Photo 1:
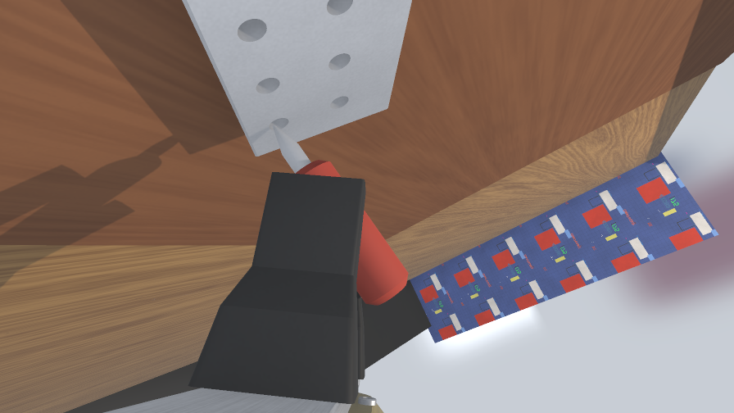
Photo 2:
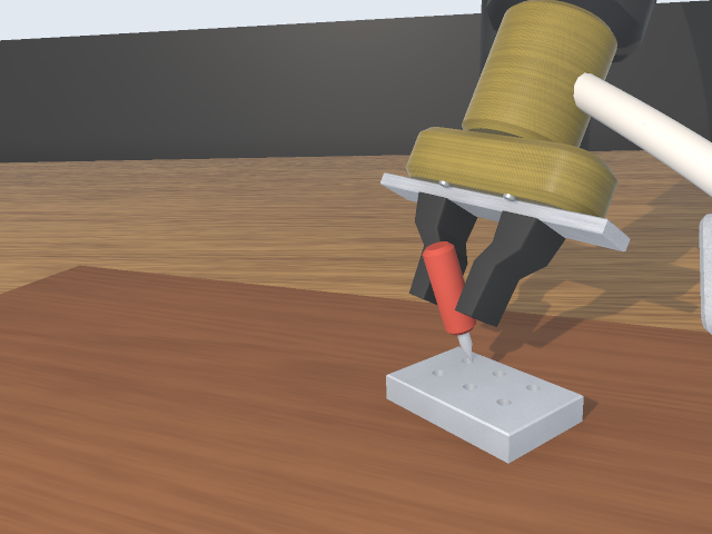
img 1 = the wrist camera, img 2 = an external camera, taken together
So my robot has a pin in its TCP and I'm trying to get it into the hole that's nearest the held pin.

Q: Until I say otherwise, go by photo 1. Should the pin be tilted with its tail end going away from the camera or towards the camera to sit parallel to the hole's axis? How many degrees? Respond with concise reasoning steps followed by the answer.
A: If it were straight, the pin would be seen about 61° from end-on
It's seen about 71° from end-on
Its tail end leans 71 - 61 = 10° away from the camera, so its tip points towards the camera
Answer: towards, 10°

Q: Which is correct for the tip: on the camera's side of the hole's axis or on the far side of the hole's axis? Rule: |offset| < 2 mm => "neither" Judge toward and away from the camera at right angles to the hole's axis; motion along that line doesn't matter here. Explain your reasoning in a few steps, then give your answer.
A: Photo 1: tip at [273, 125], hole at [278, 124]
Photo 2: tip at [470, 359], hole at [467, 360]
Let g be the gap along the axis, d the offset away from photo 1's camera, and s the offset to the right in photo 1
s ≈ -1.4 mm
In photo 1 it looks -0.1 mm out along the axis: 0.87 g + 0.49 d = -0.1
In photo 2 it looks 1.4 mm across the axis (right is positive): -0.77 d - 0.64 s = 1.4
Solving: g = 0.3 mm, d = -0.7 mm
Answer: neither

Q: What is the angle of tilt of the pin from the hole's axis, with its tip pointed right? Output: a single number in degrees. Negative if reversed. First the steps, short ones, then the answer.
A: Tip at [273, 125]
50 mm back along its center line: [381, 280]
If it were straight, that would be at [348, 300]
The difference has a component of 39.8 px right
At about 4.02 px/mm, that's 39.8 / 4.02 = 9.9 mm
Its tail end leans asin(9.9 / 50) = 11° that way, so its tip points left
Answer: -11
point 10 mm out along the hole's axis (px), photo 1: [292, 155]
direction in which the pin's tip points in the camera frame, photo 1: [-0.57, -0.82, 0.04]
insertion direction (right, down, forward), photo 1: [-0.41, -0.88, 0.24]
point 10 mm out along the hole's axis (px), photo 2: [467, 339]
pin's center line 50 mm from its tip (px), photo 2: [439, 255]
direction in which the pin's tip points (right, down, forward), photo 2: [0.31, 0.91, 0.27]
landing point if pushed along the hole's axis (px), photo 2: [470, 360]
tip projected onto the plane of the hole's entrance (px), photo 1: [273, 125]
